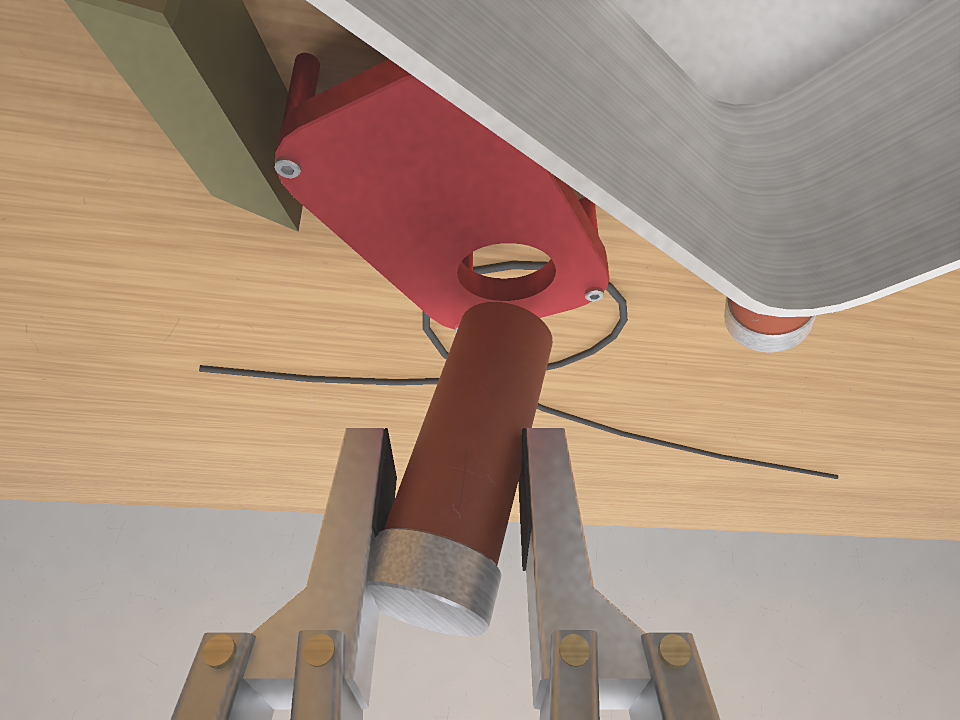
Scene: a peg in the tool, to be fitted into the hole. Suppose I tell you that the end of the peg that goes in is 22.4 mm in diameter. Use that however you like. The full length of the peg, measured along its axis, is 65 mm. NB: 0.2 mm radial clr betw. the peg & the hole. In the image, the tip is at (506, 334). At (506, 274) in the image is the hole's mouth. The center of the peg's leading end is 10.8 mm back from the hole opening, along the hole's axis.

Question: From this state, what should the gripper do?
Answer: Swing the peg's back end 14 degrees right and 10 degrees farther from the camera, pivoting on its tip. Move the peg 9.3 mm closer to the camera. Then slide it straight in.

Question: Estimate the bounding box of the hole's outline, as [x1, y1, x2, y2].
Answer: [457, 243, 555, 300]

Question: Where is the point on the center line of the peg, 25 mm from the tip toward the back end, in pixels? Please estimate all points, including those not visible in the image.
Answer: (478, 423)

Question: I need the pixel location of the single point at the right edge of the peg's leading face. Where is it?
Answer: (552, 342)

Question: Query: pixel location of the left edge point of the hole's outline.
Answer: (457, 275)

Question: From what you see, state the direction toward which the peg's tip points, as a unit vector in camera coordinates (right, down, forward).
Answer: [0.26, -0.78, 0.57]

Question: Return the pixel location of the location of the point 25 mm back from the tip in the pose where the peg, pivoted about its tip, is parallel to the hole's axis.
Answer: (508, 434)

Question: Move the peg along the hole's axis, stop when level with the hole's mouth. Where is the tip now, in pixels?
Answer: (505, 296)

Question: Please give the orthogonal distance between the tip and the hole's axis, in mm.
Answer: 9.3
